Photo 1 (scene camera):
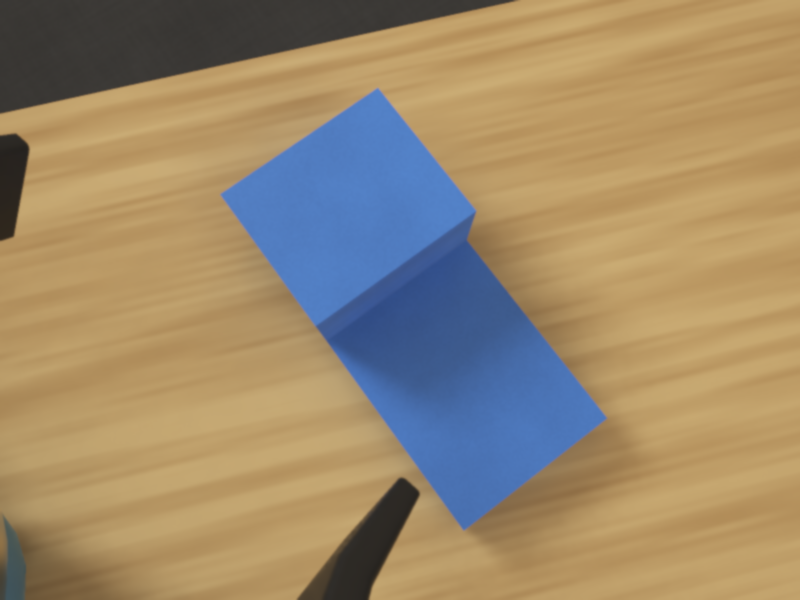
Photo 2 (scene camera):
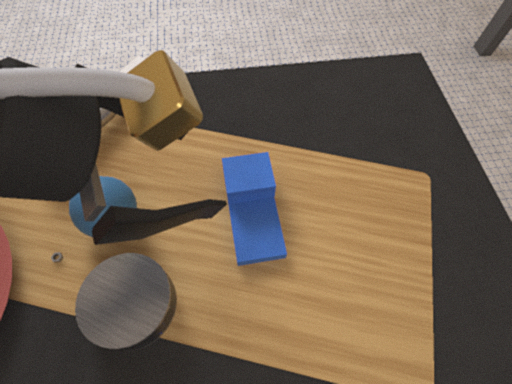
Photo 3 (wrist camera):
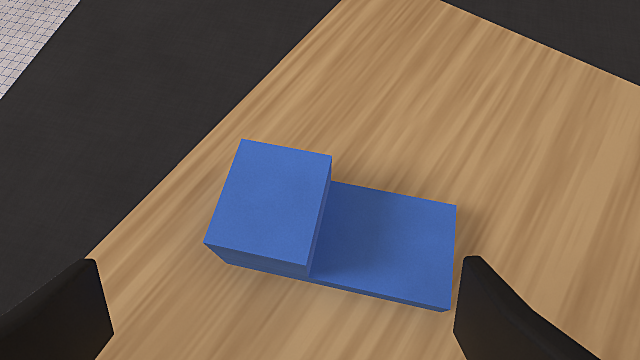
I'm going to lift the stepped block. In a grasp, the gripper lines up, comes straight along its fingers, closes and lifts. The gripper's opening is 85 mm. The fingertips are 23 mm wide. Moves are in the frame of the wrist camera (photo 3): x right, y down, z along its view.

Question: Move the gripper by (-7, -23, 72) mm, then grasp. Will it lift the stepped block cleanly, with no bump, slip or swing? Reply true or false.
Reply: true

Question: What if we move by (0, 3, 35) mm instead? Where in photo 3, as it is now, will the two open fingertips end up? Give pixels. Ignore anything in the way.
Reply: (167, 274) and (417, 272)

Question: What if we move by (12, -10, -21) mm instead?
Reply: (99, 283) and (567, 280)

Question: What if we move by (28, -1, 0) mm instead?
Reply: (220, 294) and (573, 292)

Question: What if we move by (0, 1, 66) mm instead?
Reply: (199, 250) and (397, 248)

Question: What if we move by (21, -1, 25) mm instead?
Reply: (222, 269) and (495, 268)

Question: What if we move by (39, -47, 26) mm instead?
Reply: (278, 121) and (548, 118)

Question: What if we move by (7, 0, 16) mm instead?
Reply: (162, 280) and (459, 278)
